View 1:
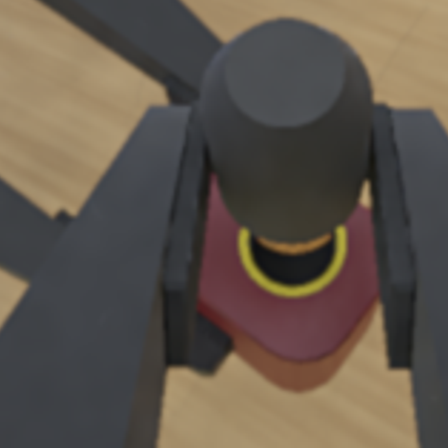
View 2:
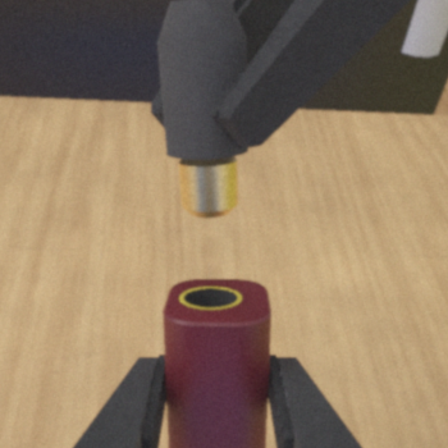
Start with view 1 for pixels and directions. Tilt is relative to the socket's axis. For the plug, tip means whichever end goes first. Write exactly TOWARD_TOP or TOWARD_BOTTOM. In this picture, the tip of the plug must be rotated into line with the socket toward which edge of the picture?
TOWARD_TOP
